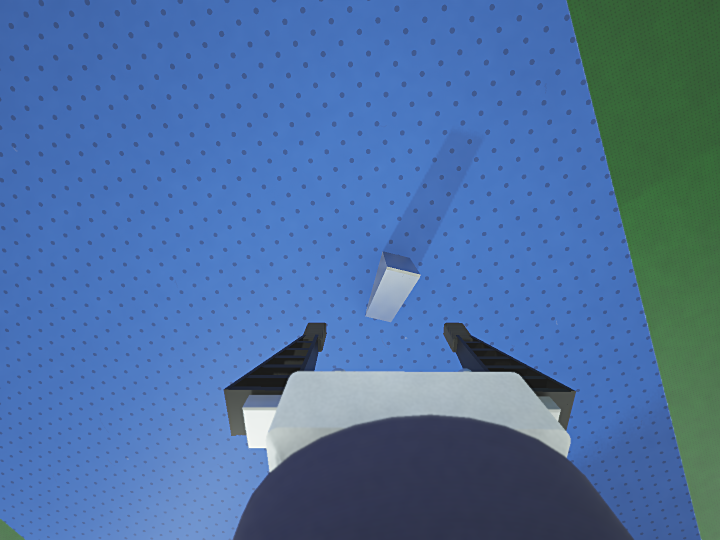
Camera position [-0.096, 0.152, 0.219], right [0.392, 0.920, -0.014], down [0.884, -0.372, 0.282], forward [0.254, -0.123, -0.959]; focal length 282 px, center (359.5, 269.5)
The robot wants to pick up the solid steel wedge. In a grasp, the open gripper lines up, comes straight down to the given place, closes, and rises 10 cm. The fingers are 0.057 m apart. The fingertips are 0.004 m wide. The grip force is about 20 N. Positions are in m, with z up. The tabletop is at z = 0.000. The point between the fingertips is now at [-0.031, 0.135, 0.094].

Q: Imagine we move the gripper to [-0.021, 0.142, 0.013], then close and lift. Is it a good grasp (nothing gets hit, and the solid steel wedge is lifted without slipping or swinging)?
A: Yes.

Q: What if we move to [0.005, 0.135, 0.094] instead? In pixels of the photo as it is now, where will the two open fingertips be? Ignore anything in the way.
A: [355, 386] and [465, 386]
